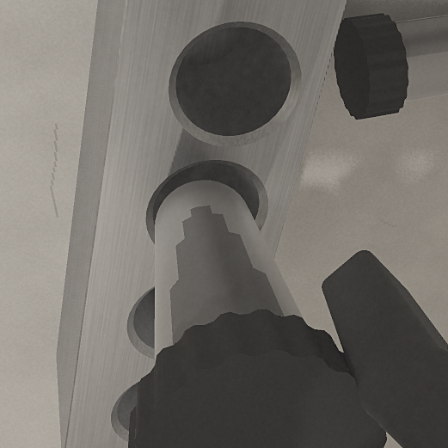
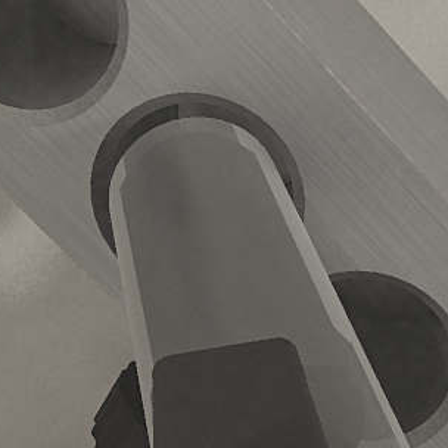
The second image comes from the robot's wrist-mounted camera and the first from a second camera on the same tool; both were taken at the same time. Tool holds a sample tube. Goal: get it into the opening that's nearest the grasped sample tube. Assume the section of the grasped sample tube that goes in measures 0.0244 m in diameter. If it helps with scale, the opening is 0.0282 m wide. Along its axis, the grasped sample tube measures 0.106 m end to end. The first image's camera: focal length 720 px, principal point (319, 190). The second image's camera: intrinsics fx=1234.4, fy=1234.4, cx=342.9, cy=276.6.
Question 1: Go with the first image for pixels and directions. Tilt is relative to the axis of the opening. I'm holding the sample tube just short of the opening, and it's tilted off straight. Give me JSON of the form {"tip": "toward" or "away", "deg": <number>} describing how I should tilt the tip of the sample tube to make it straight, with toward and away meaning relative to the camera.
{"tip": "toward", "deg": 21}
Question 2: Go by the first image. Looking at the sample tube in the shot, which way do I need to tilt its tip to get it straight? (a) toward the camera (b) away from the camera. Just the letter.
a
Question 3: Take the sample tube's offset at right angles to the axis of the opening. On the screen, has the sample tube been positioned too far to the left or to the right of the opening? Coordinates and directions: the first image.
It has been positioned too far to the left.
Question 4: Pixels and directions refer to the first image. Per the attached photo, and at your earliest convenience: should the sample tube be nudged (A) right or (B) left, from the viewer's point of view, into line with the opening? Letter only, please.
A
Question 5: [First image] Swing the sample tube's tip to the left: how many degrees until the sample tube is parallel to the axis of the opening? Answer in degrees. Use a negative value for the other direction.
+1
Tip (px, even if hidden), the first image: (203, 225)
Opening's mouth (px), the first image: (208, 213)
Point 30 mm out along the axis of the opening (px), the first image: (235, 286)
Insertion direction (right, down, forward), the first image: [-0.33, -0.52, 0.79]
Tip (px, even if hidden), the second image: (194, 194)
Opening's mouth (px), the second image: (196, 199)
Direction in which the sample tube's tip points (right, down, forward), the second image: [-0.23, -0.47, 0.85]
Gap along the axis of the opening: 4.0 mm
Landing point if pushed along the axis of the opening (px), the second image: (200, 185)
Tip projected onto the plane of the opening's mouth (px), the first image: (200, 217)
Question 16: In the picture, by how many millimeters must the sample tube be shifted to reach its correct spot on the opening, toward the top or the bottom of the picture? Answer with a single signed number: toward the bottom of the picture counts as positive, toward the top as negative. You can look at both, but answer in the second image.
+2.2 mm
